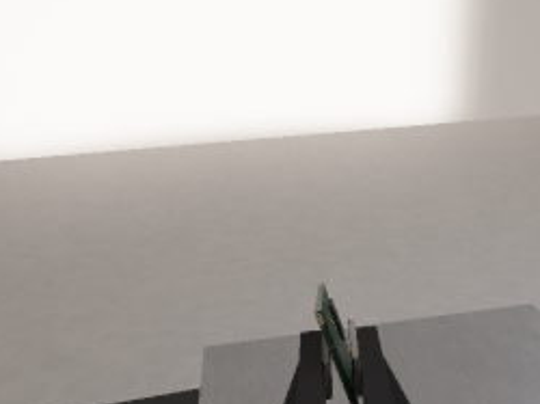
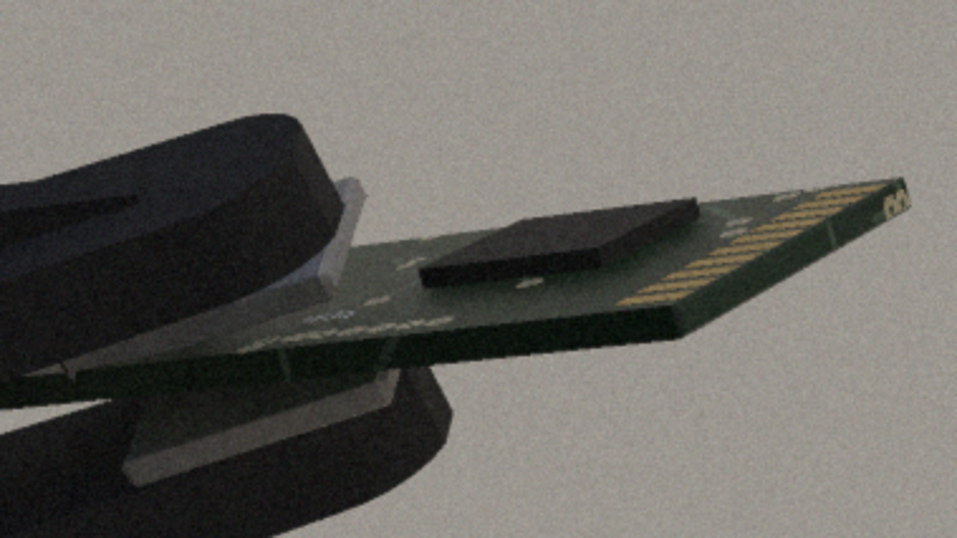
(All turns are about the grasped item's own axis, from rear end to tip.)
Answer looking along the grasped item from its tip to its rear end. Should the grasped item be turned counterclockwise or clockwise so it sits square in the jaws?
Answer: Counterclockwise
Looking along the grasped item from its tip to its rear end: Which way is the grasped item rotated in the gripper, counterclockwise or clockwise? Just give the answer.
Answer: Clockwise
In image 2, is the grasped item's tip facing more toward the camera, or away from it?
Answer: Toward
